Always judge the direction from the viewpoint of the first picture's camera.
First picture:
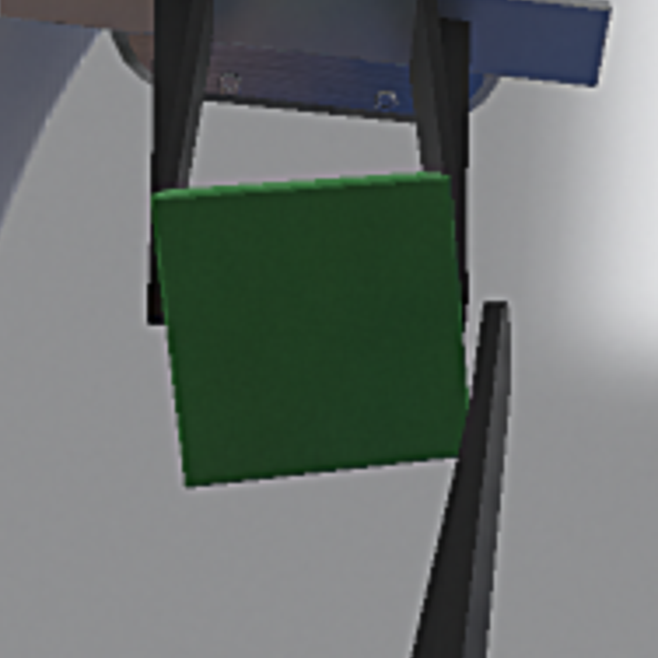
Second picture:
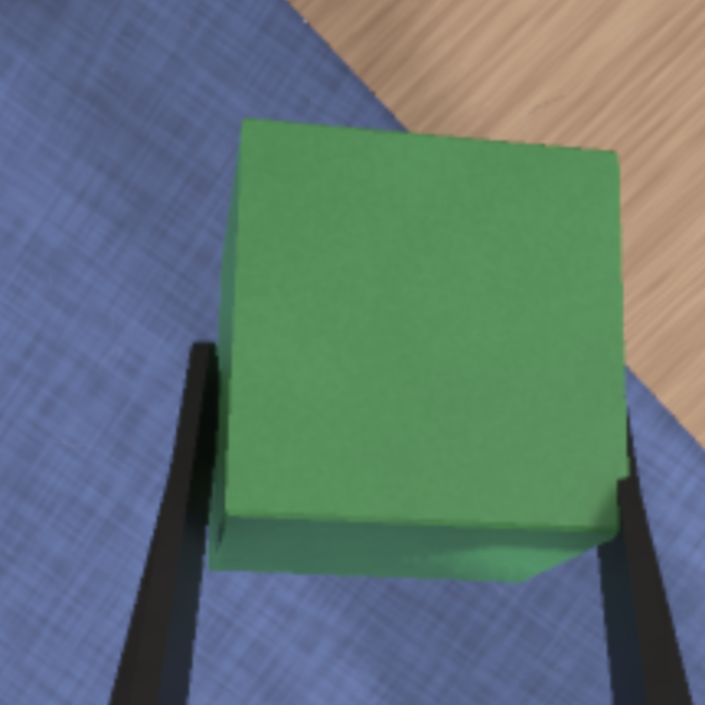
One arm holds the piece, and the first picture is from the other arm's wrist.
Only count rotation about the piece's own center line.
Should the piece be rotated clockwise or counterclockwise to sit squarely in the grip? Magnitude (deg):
10° clockwise

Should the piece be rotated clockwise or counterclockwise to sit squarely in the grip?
clockwise
